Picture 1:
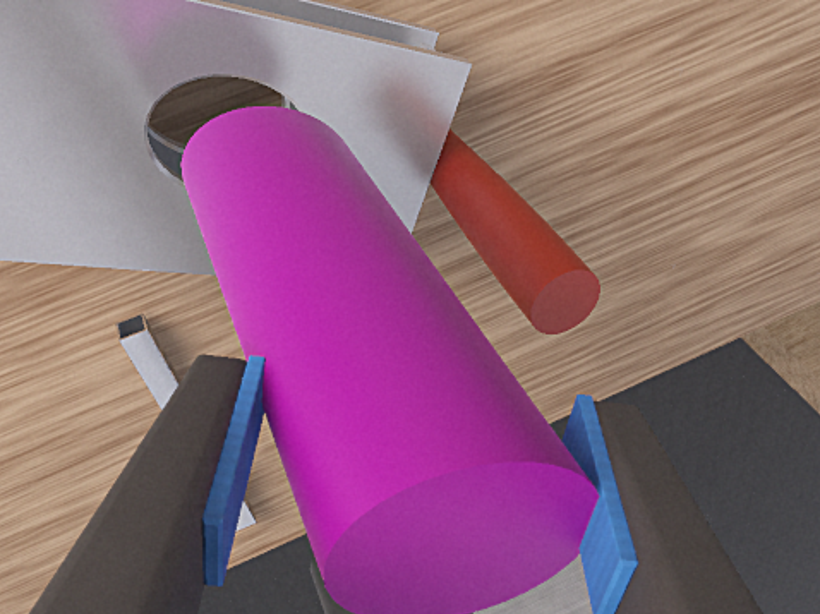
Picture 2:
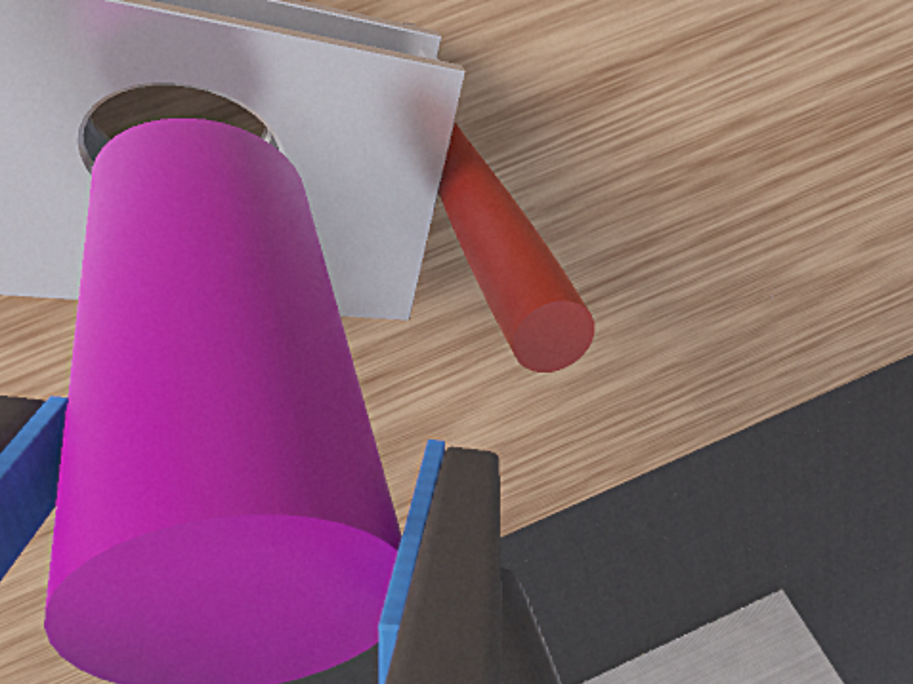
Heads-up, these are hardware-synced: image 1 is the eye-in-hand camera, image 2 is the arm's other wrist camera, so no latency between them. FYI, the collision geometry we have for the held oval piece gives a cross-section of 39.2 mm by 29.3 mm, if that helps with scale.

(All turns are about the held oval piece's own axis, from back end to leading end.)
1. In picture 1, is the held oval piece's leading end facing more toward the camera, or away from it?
away
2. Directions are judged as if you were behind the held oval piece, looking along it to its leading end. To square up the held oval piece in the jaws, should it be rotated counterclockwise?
yes
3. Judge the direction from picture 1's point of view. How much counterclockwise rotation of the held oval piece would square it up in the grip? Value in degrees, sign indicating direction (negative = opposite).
7
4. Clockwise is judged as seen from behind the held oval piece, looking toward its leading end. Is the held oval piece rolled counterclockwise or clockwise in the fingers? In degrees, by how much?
7° clockwise
